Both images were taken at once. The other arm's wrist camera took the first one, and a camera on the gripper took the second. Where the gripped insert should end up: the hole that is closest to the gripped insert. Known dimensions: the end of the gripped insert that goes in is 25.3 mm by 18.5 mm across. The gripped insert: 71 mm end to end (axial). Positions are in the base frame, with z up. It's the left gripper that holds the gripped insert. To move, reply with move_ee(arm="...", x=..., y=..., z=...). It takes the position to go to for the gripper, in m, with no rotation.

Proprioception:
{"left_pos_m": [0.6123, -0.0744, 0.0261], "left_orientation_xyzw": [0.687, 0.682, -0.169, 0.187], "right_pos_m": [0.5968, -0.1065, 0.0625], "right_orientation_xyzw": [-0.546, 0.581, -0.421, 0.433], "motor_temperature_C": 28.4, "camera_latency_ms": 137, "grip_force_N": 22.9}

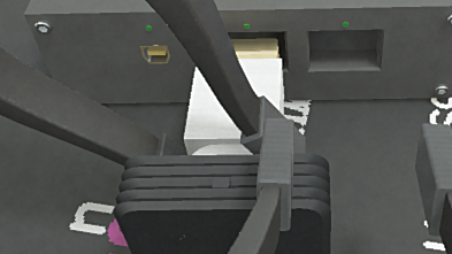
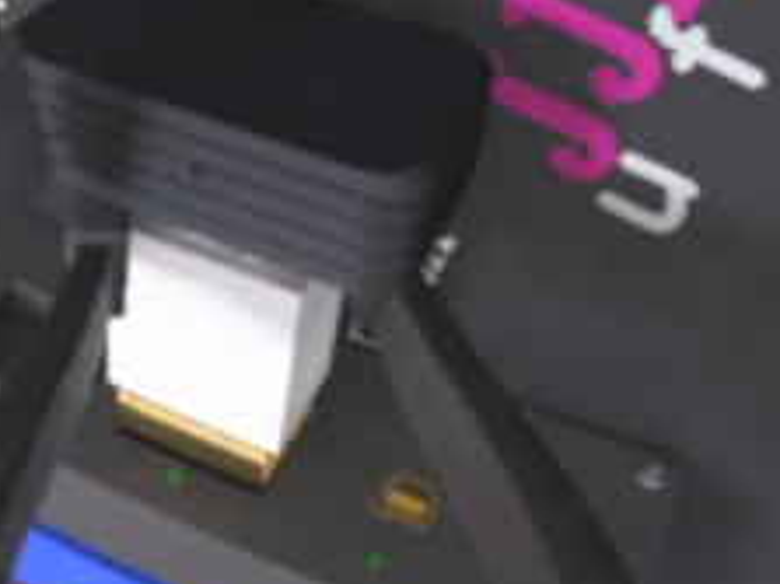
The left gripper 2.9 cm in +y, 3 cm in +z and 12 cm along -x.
move_ee(arm="left", x=0.4923, y=-0.0454, z=0.0561)
